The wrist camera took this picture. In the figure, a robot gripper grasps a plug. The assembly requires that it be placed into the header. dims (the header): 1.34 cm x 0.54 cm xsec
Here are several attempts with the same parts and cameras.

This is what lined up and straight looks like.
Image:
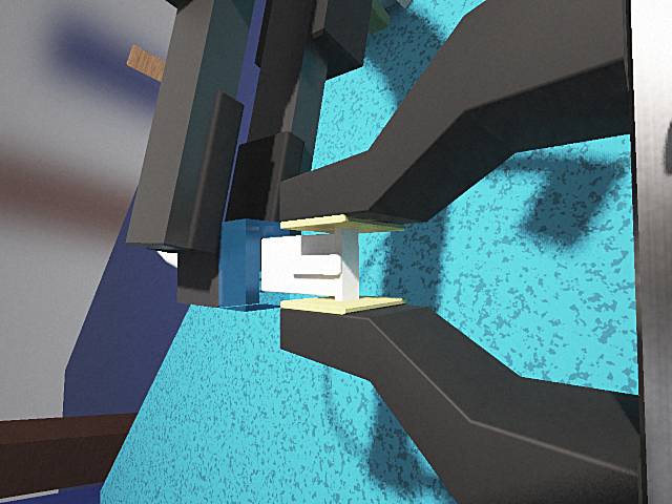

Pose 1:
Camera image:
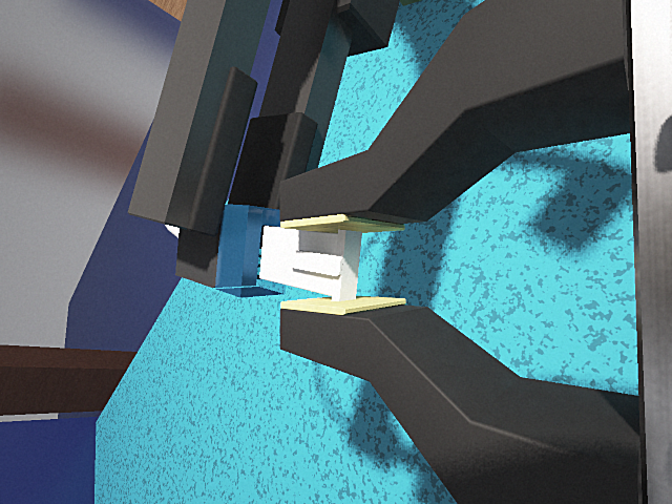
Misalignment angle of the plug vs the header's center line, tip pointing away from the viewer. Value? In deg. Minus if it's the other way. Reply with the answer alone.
-1
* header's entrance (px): (268, 252)
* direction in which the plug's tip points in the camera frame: [-0.76, -0.11, 0.64]
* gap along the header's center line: 0 mm

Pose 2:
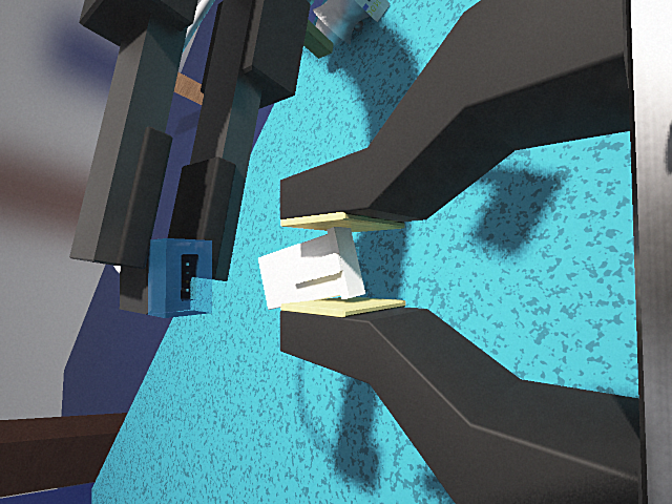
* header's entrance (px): (190, 277)
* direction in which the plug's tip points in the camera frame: [-0.74, 0.22, 0.63]
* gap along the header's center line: 29 mm

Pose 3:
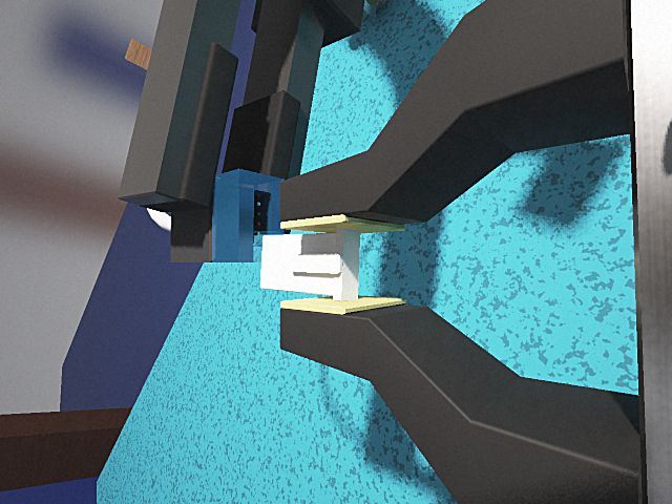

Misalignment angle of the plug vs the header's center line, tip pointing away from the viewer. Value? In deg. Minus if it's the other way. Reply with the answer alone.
0
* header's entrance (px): (262, 218)
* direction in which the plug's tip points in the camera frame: [-0.77, 0.00, 0.64]
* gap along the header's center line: 0 mm

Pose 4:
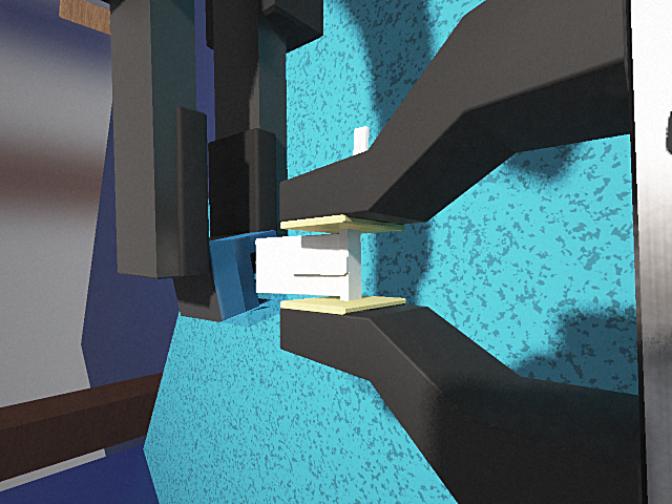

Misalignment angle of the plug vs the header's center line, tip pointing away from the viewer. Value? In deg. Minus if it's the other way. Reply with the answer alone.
-7
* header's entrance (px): (262, 276)
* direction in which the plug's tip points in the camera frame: [-0.84, 0.03, 0.54]
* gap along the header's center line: 3 mm
